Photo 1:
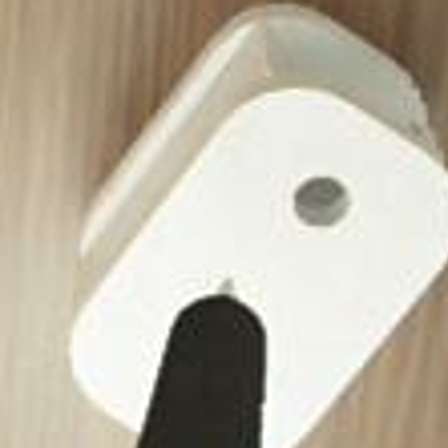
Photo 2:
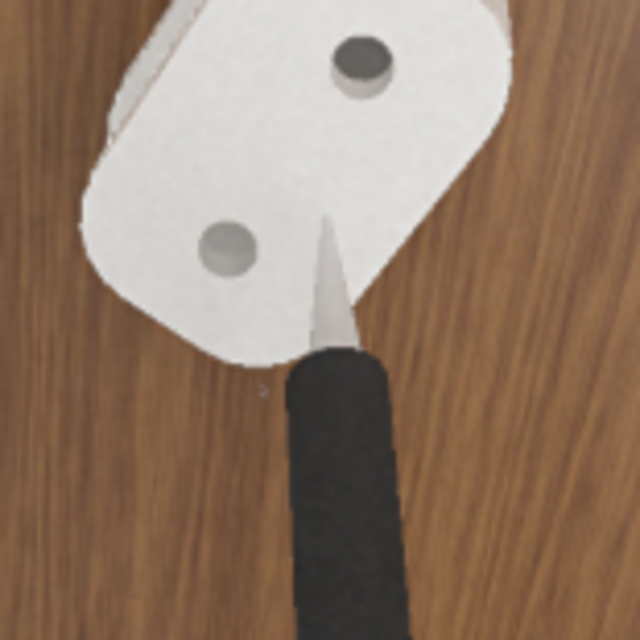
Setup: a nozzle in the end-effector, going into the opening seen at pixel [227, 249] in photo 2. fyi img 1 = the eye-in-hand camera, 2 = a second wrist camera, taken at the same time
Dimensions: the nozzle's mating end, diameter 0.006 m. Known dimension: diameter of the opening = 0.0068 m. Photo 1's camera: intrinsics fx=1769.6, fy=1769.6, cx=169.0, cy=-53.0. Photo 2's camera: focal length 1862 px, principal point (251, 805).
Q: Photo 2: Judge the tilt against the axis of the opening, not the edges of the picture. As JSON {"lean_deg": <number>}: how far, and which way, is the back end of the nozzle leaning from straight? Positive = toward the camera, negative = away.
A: {"lean_deg": -13}
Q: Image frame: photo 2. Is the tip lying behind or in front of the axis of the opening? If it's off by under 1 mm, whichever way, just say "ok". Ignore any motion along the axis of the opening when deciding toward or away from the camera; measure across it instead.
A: in front
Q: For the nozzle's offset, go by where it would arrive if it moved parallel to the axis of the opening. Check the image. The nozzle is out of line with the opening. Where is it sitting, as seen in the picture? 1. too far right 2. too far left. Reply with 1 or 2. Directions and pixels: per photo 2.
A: 1
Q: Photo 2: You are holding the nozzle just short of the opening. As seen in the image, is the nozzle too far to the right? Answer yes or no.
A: Yes
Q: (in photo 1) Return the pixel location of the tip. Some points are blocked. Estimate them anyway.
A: (228, 281)
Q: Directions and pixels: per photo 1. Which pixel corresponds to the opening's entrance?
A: (321, 202)
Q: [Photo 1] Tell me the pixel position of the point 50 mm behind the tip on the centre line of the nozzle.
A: (203, 426)
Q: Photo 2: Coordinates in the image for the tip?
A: (326, 220)
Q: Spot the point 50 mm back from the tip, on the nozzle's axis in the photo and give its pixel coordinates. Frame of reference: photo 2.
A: (349, 574)
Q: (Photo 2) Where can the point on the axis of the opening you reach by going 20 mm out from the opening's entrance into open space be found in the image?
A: (213, 334)
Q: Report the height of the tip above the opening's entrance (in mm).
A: 7 mm
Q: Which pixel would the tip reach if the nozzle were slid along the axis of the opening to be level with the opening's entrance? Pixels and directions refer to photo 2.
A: (328, 194)
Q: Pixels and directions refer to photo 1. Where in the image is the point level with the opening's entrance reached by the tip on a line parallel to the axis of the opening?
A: (226, 254)
